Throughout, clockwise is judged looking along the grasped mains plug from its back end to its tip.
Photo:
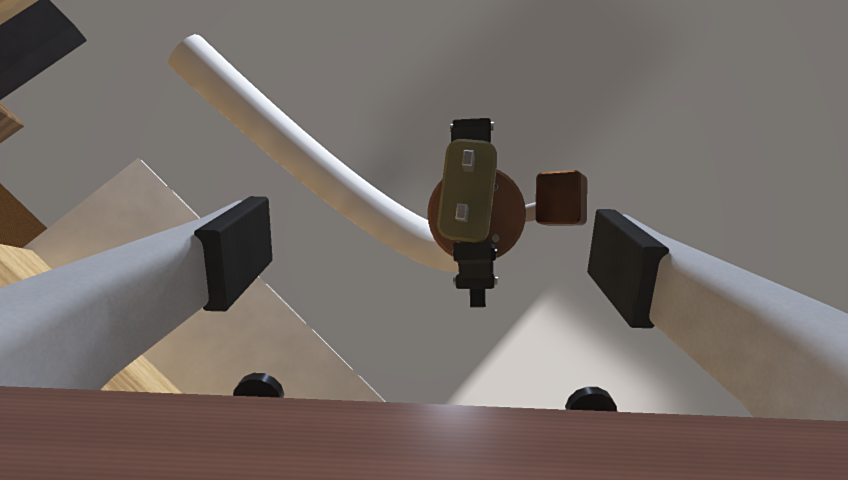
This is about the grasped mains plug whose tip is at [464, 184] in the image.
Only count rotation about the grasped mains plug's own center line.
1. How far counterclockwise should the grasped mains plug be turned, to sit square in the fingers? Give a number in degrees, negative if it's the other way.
-8.2
